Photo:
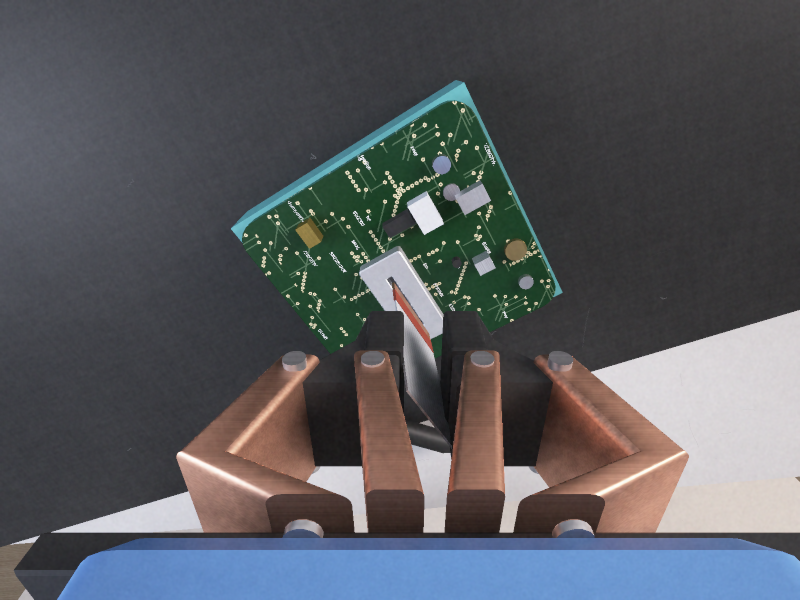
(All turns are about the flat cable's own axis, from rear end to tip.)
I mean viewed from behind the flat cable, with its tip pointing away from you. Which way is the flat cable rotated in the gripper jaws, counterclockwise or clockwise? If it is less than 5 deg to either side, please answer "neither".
counterclockwise
